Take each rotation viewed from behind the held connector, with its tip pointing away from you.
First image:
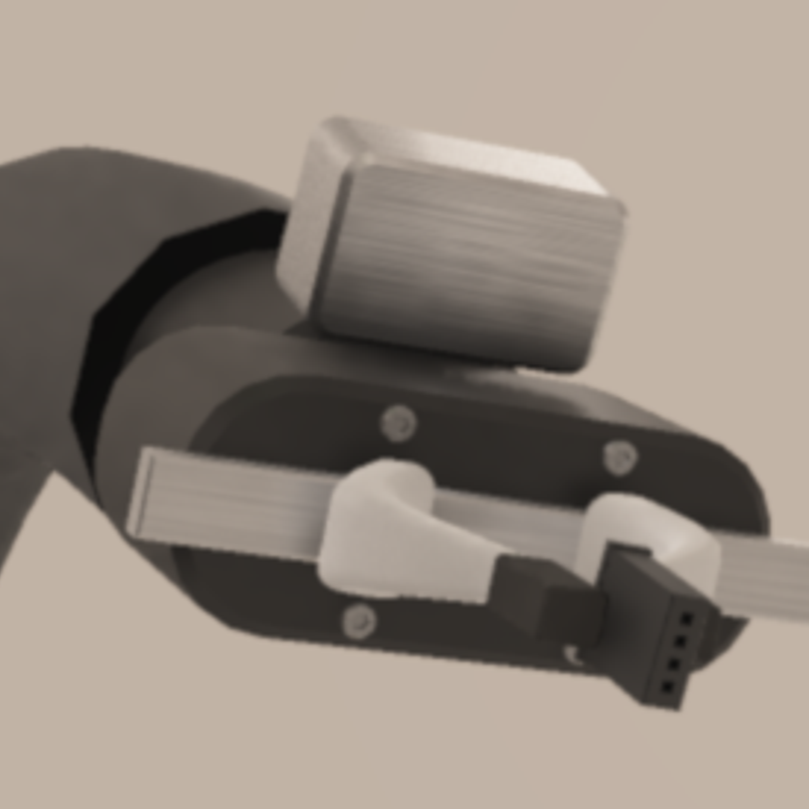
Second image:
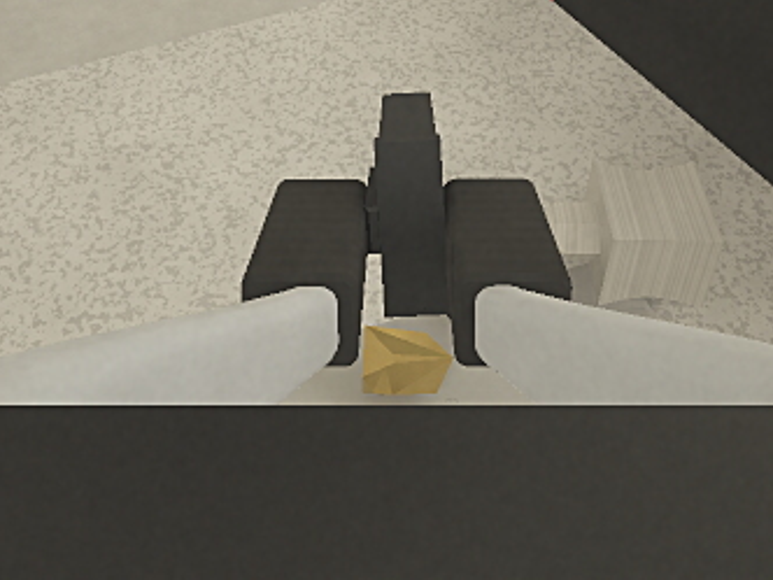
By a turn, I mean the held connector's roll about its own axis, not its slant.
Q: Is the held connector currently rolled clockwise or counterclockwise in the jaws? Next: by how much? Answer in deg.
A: counterclockwise, 3°
